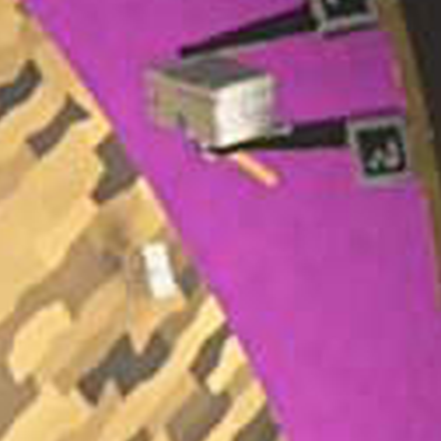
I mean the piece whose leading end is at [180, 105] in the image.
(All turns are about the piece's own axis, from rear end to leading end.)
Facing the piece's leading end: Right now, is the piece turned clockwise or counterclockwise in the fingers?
Clockwise

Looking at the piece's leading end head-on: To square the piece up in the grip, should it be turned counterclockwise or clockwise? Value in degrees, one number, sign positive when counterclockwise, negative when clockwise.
18.5

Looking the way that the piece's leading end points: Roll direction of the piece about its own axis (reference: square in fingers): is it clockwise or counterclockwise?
Counterclockwise

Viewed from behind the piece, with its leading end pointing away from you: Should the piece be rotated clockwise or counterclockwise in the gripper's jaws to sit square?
Clockwise
